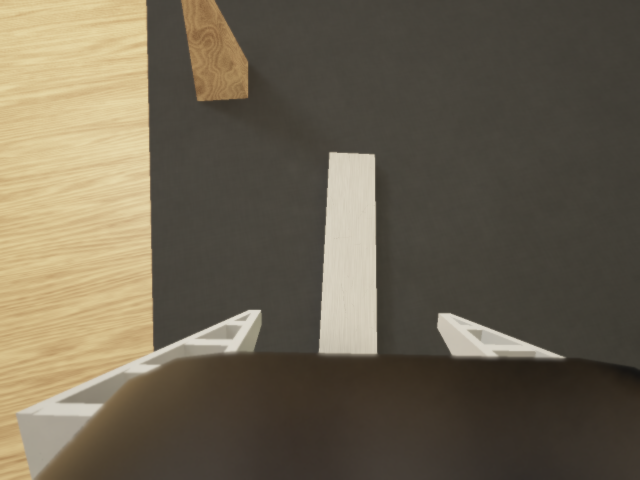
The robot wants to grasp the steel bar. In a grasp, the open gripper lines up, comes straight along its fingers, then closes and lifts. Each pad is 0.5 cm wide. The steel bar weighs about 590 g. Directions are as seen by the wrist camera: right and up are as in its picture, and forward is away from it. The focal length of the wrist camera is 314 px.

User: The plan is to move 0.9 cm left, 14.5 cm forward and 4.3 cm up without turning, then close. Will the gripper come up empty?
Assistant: Yes.
